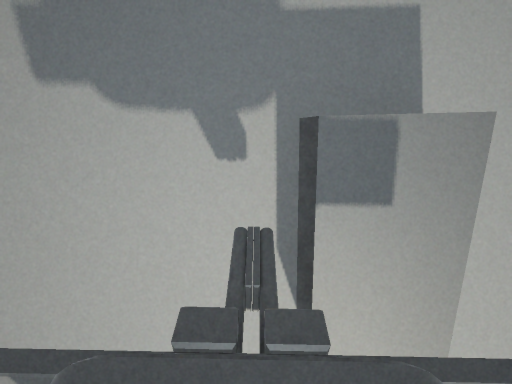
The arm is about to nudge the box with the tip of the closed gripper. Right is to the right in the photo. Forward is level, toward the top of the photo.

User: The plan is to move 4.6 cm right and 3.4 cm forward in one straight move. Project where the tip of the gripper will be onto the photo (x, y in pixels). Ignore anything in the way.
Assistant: (368, 159)

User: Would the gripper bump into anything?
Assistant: Yes.

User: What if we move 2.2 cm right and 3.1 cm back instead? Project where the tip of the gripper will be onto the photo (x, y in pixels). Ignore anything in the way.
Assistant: (302, 300)

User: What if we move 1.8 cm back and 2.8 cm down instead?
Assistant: (254, 246)

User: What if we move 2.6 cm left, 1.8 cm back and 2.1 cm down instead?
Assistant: (203, 252)
